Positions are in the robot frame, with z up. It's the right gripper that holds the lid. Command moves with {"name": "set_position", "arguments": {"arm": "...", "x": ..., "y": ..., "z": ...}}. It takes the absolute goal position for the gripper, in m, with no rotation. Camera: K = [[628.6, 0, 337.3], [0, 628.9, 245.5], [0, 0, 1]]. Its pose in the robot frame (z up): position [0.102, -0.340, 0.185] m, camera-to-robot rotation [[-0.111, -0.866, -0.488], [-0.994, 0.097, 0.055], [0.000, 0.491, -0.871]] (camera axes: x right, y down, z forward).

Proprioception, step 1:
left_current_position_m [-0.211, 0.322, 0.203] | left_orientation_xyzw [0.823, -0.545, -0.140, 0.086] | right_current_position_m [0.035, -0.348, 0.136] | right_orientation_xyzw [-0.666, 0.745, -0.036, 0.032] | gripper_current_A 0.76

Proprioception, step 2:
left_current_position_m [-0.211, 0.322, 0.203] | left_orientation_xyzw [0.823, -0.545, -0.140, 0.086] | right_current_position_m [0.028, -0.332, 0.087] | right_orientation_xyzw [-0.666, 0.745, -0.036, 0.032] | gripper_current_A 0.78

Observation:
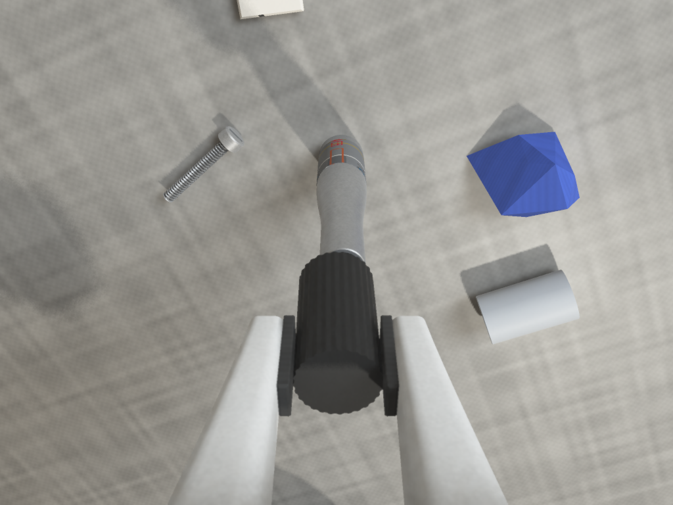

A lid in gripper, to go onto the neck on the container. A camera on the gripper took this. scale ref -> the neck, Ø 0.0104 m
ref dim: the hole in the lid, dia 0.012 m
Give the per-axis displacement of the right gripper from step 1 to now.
[-0.007, 0.016, -0.049]
